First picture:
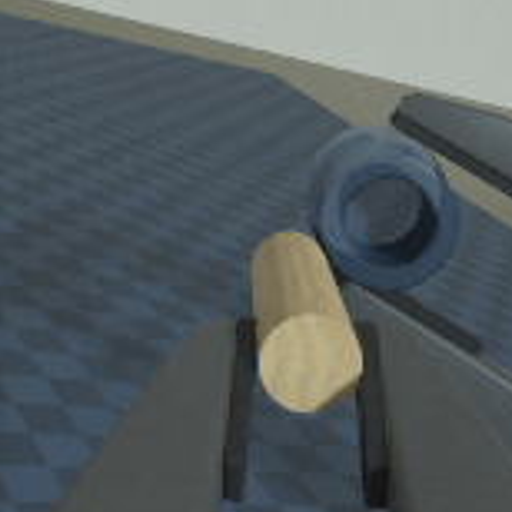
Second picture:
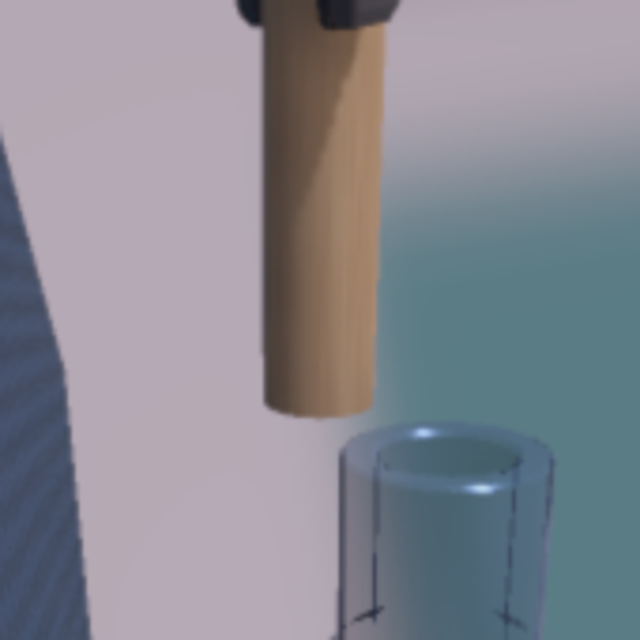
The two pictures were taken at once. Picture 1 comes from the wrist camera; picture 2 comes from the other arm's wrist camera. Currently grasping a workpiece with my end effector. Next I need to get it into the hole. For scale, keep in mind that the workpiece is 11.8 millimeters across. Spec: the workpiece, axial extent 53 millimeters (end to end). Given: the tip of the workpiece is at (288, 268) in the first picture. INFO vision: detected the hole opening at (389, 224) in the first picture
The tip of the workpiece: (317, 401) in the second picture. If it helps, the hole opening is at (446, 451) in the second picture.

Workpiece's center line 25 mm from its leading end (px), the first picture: (297, 306)
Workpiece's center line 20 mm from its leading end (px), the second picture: (321, 208)
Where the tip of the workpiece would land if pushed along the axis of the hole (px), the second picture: (317, 420)
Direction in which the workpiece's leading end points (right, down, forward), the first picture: [0.06, -0.22, 0.97]
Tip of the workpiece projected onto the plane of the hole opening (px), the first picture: (288, 265)
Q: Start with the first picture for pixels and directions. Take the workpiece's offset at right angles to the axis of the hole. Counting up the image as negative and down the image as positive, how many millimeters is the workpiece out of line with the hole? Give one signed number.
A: +6.9 mm
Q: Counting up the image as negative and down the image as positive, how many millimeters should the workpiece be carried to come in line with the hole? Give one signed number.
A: -6.9 mm
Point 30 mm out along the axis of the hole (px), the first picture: (411, 262)
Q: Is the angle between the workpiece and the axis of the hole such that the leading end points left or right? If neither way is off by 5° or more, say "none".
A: none
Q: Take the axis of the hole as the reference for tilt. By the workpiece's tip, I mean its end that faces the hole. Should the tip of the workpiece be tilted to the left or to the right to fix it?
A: The tip should be tilted to the right.
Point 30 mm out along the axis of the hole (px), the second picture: (461, 135)
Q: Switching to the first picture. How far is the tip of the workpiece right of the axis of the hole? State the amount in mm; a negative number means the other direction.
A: -15.5
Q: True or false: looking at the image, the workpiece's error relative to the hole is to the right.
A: False
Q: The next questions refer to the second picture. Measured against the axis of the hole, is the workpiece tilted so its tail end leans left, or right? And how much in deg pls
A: 1° right
